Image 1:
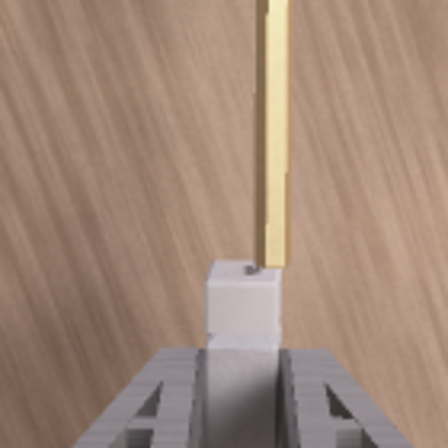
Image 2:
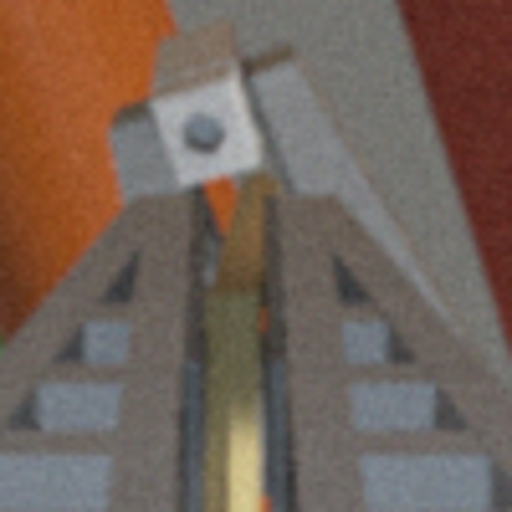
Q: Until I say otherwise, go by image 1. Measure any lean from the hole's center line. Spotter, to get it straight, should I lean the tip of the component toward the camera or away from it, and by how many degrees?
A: Away from the camera, 8.0°
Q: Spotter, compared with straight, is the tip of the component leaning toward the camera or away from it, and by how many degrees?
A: Toward the camera, 8.0°
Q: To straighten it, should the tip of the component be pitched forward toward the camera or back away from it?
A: The tip should be pitched back away from the camera.
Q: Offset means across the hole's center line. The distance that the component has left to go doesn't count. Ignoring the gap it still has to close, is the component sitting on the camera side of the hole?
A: Yes
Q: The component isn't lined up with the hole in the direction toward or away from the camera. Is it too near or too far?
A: Too near
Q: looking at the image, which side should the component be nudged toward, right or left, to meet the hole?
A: left
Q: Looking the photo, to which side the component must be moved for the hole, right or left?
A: Left
